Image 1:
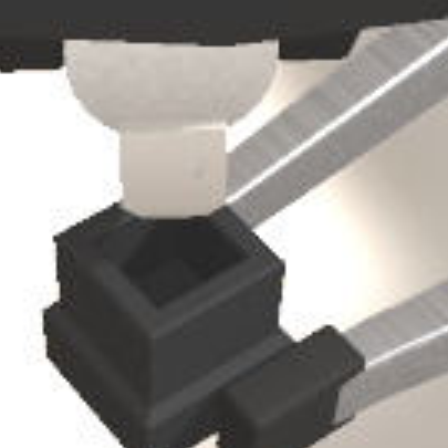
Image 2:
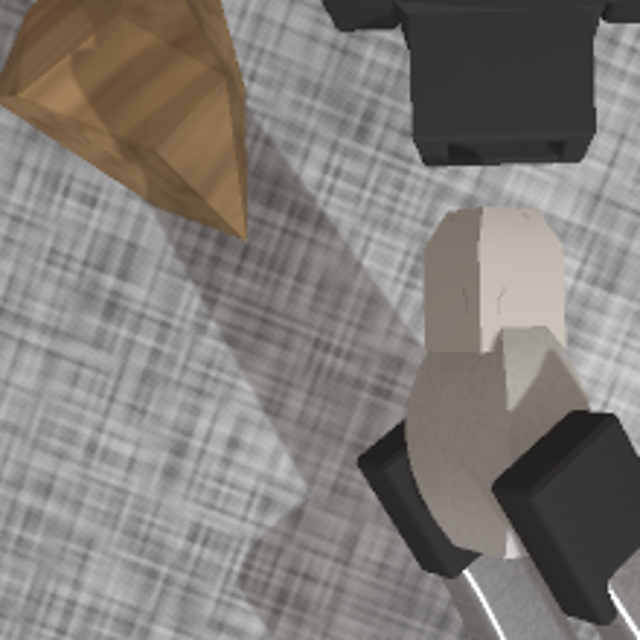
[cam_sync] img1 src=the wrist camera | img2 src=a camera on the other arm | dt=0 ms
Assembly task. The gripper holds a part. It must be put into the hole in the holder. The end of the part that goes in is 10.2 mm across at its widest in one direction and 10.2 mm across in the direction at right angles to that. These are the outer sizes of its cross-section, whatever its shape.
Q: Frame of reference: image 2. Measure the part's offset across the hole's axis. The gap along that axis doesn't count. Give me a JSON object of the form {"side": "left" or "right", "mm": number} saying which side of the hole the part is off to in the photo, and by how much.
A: {"side": "left", "mm": 1.4}
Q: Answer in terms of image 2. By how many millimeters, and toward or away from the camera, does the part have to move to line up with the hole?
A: 1.5 mm away from the camera.
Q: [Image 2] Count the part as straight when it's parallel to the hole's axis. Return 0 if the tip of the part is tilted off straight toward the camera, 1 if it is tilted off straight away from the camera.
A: 0
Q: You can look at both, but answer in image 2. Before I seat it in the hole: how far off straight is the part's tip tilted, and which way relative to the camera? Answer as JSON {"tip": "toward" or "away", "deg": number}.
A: {"tip": "toward", "deg": 2}
